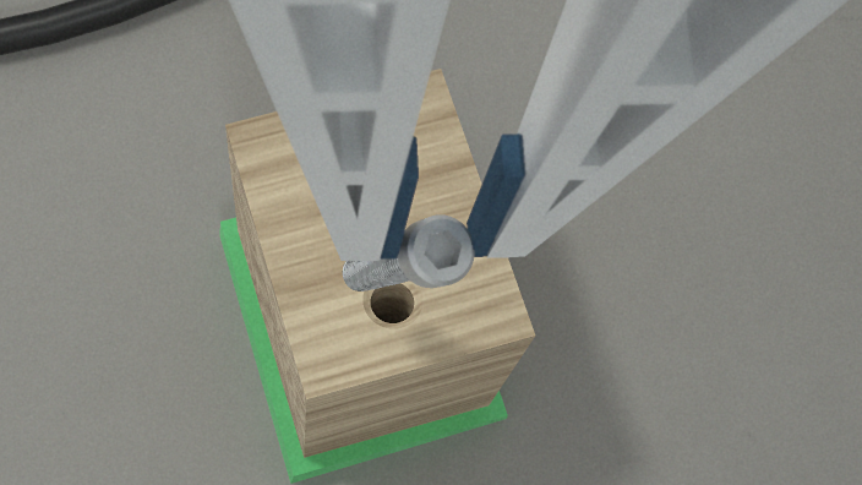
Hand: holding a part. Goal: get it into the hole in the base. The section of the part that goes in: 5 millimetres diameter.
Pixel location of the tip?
x=359, y=273

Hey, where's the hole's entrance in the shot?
x=392, y=300

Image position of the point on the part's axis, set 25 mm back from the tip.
x=427, y=254

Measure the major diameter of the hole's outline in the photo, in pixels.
44 px

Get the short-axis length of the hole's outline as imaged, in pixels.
42 px

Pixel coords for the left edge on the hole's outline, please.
x=371, y=295

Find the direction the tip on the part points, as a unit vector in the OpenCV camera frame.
[-0.25, 0.05, 0.97]

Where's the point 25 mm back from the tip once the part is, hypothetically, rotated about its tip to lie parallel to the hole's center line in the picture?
x=370, y=201

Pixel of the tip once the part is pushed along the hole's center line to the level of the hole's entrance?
x=353, y=311

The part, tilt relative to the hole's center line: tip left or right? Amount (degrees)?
Left, 17 degrees

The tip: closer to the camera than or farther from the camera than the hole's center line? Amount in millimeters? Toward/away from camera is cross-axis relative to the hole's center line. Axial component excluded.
Closer, 2.8 mm

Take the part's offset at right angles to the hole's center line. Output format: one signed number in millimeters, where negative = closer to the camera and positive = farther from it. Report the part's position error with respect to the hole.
-2.8

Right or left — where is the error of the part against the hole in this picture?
Left

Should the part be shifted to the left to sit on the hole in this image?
No

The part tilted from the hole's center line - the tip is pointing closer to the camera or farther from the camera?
Farther

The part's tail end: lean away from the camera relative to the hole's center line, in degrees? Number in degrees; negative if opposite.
-10
